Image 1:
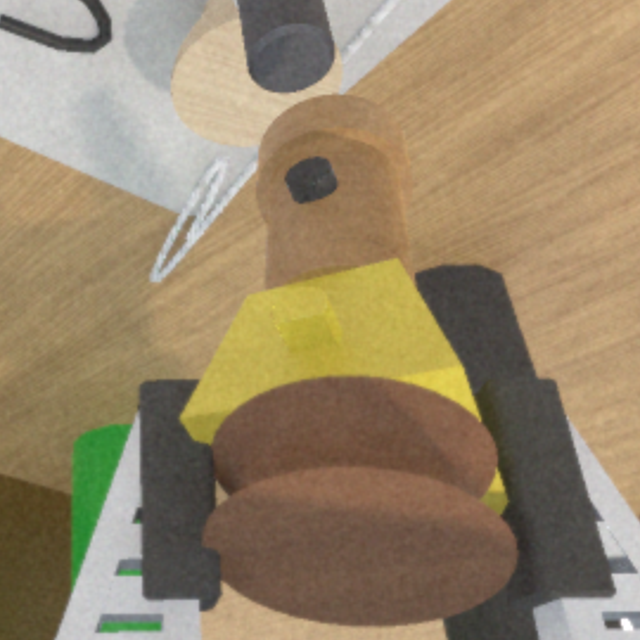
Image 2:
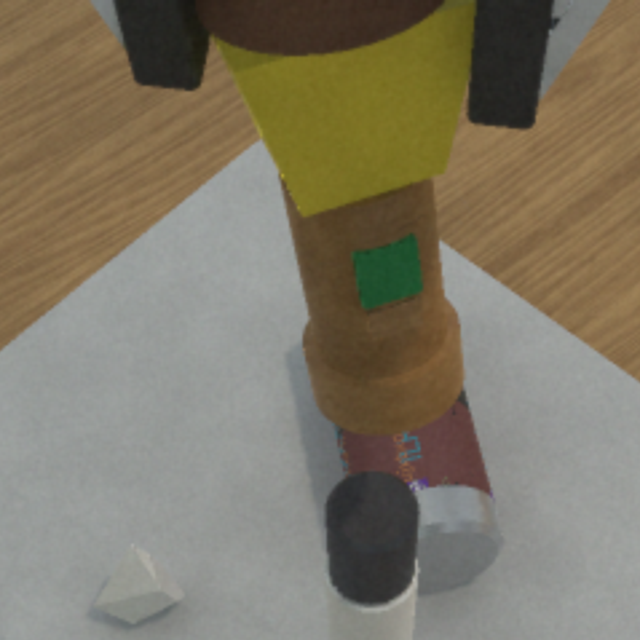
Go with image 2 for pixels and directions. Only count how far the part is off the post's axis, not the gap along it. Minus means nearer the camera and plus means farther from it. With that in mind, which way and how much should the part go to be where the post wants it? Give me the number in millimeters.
-5 mm
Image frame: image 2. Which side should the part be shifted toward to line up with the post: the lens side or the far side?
the lens side
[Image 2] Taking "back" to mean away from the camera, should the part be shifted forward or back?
forward
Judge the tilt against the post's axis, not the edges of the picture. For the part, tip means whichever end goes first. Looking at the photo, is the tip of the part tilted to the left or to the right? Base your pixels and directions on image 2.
To the right.
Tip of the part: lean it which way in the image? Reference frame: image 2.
Left
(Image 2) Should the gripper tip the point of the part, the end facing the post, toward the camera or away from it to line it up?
Away from it
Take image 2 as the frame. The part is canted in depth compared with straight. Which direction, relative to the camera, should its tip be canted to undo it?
Away from the camera
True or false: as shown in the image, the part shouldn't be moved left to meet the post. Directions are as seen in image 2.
False
